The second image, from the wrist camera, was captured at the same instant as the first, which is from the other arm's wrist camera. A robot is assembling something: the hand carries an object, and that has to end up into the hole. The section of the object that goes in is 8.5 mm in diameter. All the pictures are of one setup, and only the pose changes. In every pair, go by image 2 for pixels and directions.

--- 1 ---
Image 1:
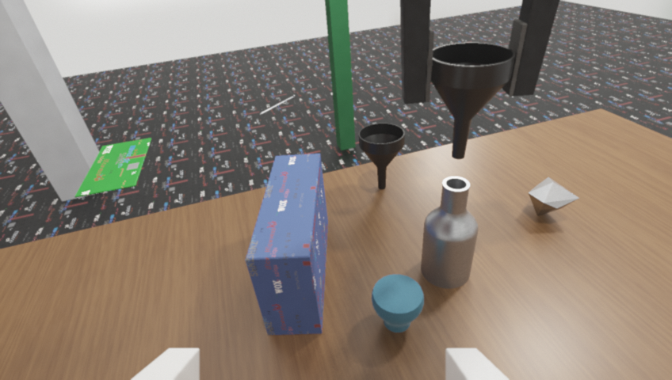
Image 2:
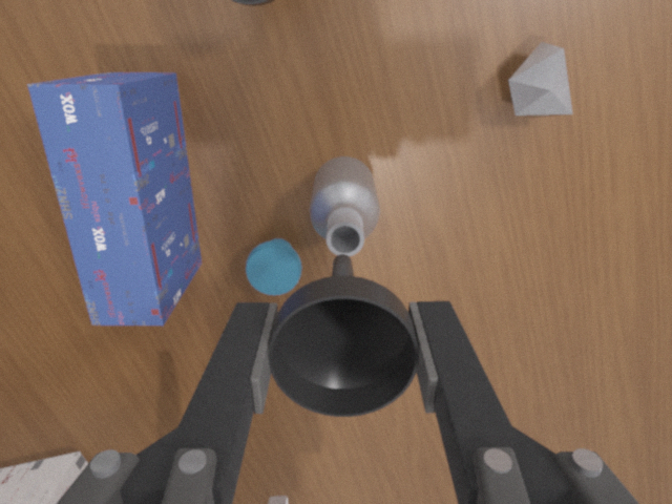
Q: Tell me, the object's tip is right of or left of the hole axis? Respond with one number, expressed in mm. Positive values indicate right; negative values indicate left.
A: -1.2

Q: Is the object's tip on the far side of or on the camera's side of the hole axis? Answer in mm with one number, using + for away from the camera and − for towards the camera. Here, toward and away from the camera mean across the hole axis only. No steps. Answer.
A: 0.8
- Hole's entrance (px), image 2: (345, 239)
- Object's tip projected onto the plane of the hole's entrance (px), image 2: (342, 241)

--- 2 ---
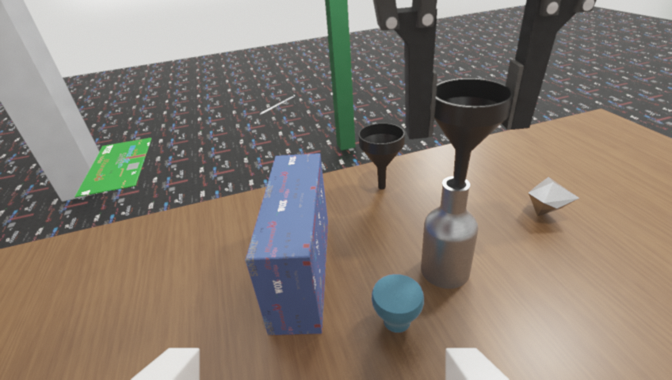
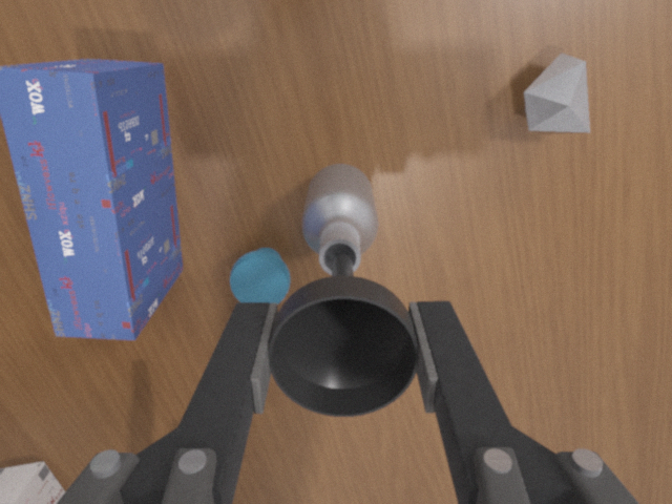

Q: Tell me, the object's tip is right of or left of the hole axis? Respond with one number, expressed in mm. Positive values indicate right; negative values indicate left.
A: 1.0

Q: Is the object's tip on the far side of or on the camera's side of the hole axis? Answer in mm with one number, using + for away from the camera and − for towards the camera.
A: 1.5
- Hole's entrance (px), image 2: (339, 258)
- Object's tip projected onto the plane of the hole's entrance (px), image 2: (342, 261)

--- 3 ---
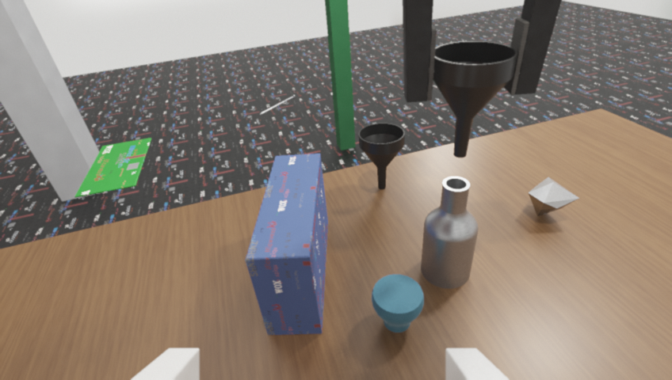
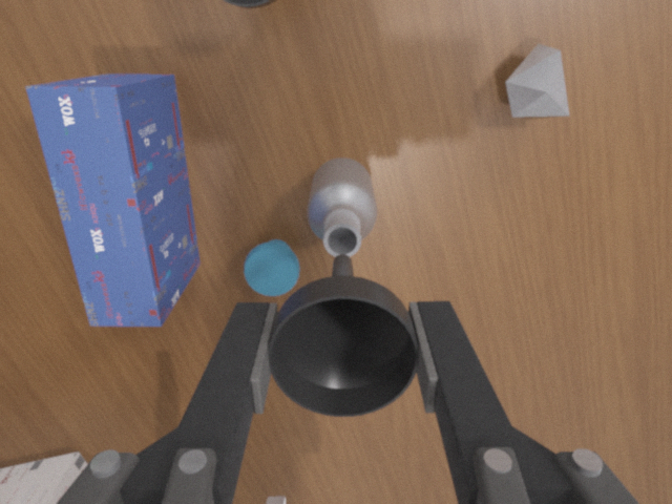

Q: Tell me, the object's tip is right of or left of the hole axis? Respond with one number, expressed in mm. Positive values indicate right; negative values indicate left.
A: 0.0

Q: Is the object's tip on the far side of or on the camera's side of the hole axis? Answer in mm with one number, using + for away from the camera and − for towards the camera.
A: 0.0
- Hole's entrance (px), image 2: (342, 241)
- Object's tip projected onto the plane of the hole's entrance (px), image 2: (342, 241)

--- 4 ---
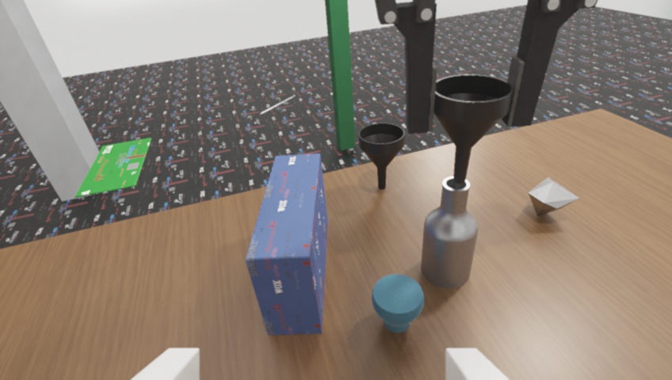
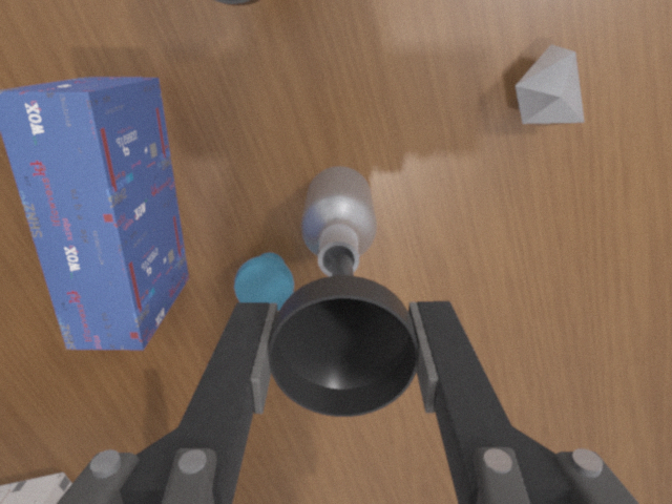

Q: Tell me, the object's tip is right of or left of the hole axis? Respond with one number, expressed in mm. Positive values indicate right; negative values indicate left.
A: 1.5

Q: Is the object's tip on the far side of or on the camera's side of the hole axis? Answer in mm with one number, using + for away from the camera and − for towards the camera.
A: 0.1
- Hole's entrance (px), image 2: (338, 260)
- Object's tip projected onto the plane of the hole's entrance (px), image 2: (342, 260)
